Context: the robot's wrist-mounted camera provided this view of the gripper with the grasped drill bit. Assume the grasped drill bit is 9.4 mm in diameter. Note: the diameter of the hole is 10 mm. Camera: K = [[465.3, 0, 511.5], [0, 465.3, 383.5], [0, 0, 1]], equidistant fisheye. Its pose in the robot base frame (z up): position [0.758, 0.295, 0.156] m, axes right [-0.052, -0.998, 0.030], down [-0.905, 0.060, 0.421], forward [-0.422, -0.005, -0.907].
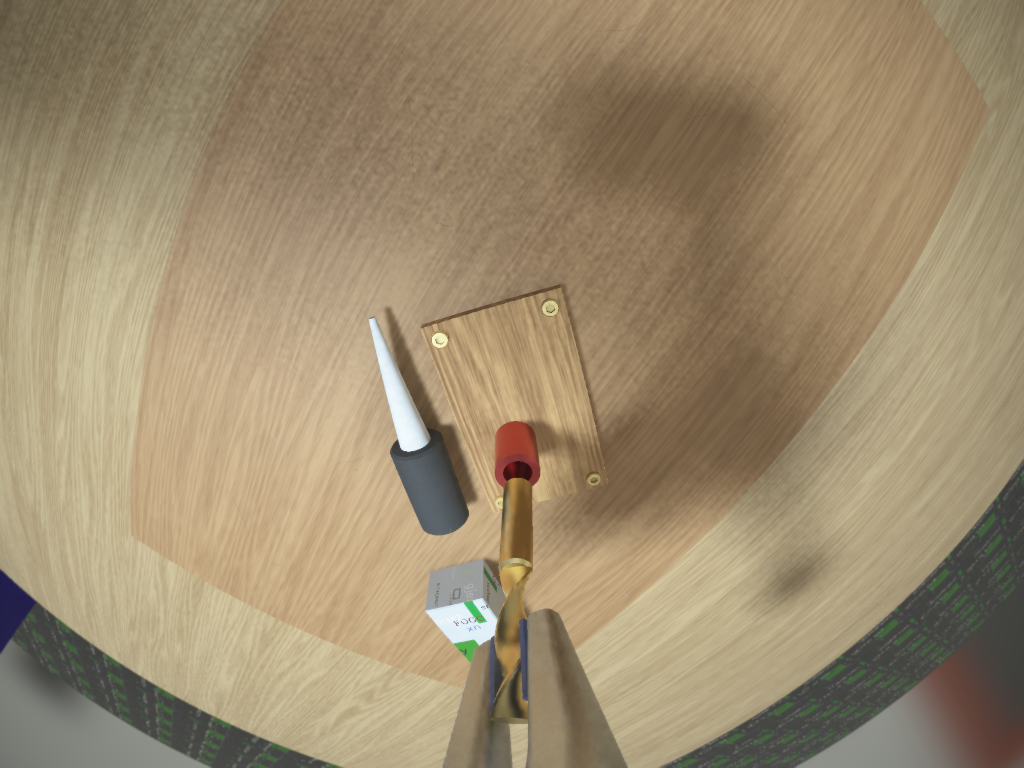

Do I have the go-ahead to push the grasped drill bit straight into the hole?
No. Tilt the grasped drill bit's back end 3 degrees right and 4 degrees closer to the camera, pivoting on its leading end. Then guide it straight in.
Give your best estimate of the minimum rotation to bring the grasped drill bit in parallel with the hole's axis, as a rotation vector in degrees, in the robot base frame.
[3, 4, 0]
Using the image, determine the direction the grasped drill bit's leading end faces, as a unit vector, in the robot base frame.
[0.06, -0.06, -1.00]
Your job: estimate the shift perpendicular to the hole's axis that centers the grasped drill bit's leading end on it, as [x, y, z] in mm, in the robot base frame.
[0.2, -0.2, 0.0]
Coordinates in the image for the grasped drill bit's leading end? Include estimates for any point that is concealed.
(517,486)
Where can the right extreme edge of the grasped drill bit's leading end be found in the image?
(529,486)
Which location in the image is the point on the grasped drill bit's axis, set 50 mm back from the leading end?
(514,616)
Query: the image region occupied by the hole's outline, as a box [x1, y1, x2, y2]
[503, 461, 532, 484]
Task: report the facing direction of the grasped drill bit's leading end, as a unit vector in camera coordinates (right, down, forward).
[0.03, -0.48, 0.88]
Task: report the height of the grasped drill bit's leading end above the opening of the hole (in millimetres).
7.3 mm
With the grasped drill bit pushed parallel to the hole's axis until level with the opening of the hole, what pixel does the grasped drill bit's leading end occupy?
(517,473)
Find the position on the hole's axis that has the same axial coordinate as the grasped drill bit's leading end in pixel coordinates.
(518,486)
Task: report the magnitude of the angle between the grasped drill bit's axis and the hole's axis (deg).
5 degrees
